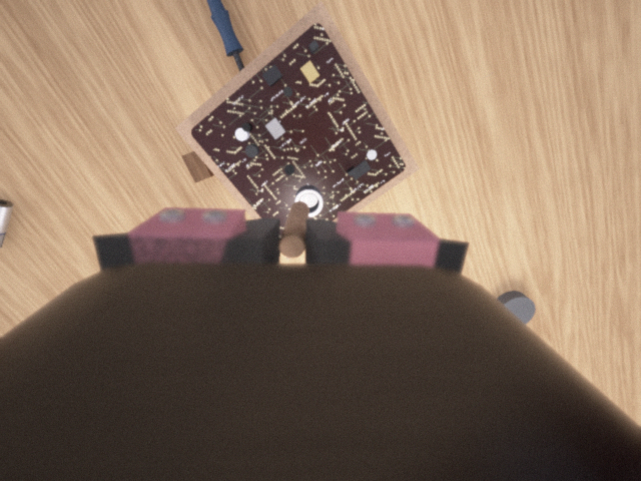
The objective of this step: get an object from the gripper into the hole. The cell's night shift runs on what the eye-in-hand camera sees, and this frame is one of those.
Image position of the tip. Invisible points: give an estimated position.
(300, 210)
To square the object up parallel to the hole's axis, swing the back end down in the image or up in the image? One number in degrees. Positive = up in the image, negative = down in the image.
-0.3
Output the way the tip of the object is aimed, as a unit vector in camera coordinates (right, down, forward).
[0.00, -0.36, 0.93]
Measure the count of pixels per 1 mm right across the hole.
1.9
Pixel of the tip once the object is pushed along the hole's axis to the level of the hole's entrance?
(300, 207)
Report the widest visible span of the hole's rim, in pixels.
20 px
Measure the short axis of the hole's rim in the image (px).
19 px
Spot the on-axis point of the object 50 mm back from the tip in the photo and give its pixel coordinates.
(291, 246)
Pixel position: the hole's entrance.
(308, 203)
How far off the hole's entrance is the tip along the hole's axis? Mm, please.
Unclear from nearly end-on: about 0 to 11 mm. A look from the side would help.
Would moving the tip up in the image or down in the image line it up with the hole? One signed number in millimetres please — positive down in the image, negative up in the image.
-1.9
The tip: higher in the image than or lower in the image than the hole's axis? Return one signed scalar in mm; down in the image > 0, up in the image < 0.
1.9
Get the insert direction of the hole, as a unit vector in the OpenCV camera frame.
[-0.04, -0.37, 0.93]
